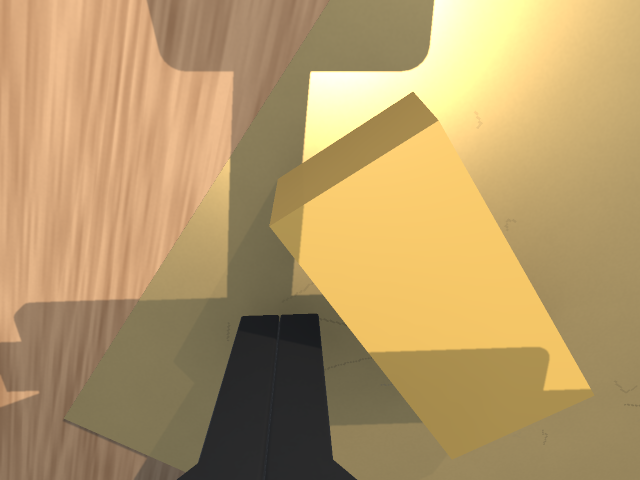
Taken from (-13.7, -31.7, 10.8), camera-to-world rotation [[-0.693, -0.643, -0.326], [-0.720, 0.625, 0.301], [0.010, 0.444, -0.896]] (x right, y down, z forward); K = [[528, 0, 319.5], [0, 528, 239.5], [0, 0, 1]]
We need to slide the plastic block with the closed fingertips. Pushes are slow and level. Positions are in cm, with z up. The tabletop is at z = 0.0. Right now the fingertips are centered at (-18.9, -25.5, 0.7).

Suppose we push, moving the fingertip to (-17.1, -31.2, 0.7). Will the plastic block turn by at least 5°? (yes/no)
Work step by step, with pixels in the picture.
The push goes from (282, 354) to (421, 138).
In the picture, it goes mostly up.
The center of mass is at (433, 285). Projected to the push's height, it's at (429, 273).
The push's line passes left of the center of mass.
Pushing up, left of the center of mass, turns it clockwise.
Answer: yes
